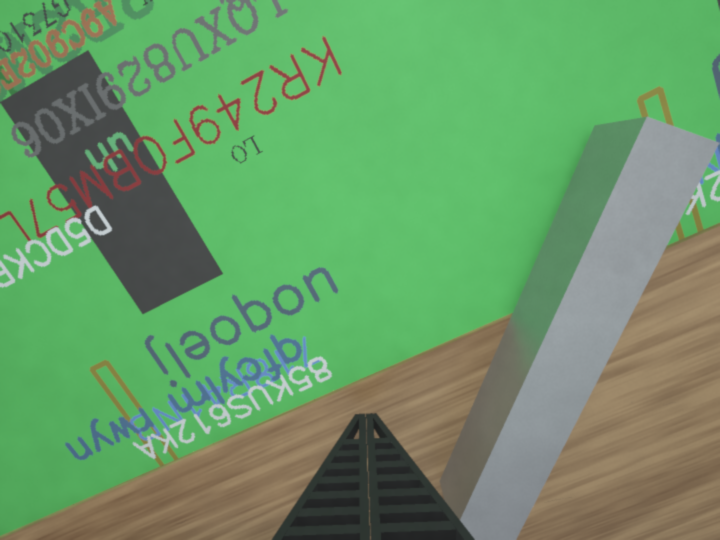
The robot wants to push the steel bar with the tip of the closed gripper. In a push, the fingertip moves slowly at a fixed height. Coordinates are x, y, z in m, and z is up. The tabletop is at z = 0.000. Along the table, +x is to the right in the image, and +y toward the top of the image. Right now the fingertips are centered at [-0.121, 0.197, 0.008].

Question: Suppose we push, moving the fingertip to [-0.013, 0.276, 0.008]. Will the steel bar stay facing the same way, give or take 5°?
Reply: No.

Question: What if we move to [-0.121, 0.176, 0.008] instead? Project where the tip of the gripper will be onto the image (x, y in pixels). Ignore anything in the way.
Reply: [365, 458]

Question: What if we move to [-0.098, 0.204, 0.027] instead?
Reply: [423, 430]

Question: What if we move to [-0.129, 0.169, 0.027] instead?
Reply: [346, 503]
